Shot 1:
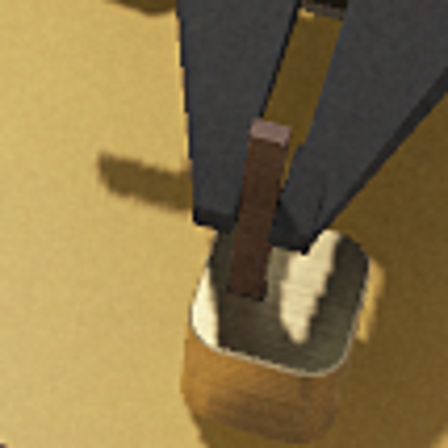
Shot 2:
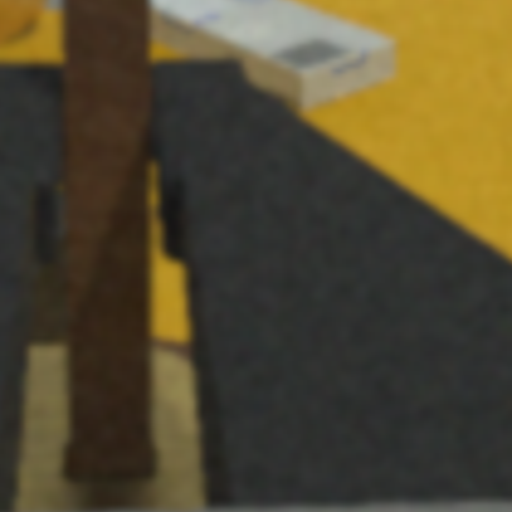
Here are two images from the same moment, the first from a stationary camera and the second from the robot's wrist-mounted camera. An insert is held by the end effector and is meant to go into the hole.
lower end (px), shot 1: (247, 286)
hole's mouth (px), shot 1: (247, 286)
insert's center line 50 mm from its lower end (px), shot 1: (265, 164)
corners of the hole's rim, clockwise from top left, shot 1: (231, 271), (269, 281), (263, 302), (224, 291)
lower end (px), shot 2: (110, 457)
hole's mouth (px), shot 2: (110, 459)
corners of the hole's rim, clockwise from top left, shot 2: (63, 440), (156, 438), (159, 480), (61, 482)
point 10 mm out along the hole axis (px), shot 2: (109, 363)
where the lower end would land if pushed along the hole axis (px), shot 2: (110, 458)
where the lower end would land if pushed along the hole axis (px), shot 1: (247, 286)

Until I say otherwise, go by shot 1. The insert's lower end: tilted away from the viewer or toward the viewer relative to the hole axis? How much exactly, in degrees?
0 degrees

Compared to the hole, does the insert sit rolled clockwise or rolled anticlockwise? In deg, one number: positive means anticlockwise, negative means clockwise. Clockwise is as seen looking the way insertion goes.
0

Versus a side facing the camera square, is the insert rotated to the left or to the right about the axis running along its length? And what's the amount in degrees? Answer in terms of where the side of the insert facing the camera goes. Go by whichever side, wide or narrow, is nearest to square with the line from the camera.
Hard to tell from this view: somewhere between 20 degrees left and 13 degrees right. A closer look or another angle would help.

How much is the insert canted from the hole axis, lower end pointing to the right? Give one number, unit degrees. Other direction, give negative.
0

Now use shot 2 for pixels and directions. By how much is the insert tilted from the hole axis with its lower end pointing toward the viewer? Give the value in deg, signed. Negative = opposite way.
0
